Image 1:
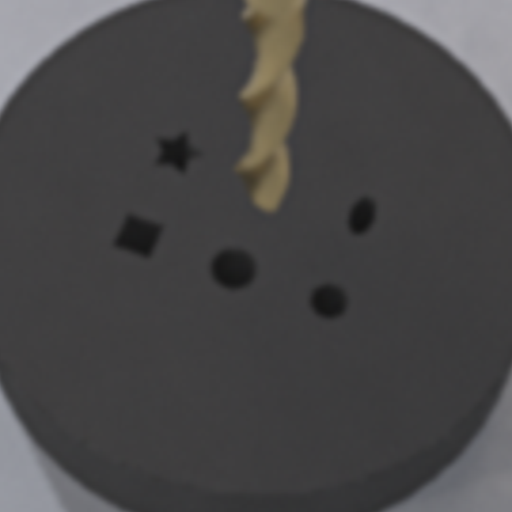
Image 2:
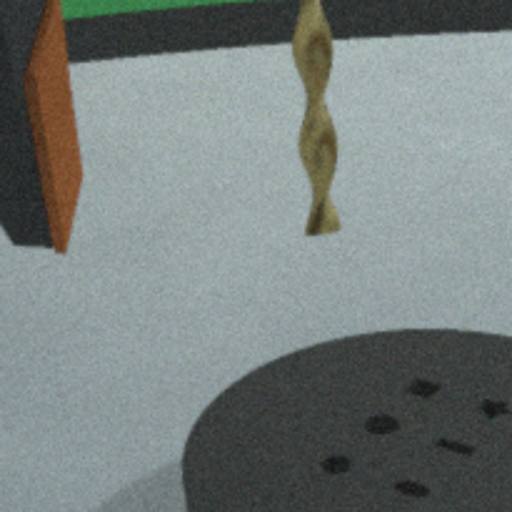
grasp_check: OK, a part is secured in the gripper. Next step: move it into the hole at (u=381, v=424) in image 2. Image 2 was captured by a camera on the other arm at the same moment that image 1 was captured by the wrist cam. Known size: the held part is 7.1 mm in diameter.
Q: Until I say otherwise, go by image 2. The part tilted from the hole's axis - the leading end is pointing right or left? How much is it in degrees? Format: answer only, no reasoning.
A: 0.0°
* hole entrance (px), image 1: (233, 268)
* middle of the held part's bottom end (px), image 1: (260, 190)
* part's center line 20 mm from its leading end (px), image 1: (266, 114)
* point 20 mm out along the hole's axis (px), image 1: (236, 209)
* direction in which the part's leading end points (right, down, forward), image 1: [-0.11, 0.45, 0.89]
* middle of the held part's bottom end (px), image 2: (322, 231)
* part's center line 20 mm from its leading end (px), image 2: (316, 126)
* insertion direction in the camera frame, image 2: [0.03, 0.84, 0.55]
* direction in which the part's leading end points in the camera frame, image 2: [0.03, 0.84, 0.55]
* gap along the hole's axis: 0.0422 m
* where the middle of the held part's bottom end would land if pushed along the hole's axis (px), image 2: (335, 428)
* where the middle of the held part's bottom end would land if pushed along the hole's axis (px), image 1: (250, 319)
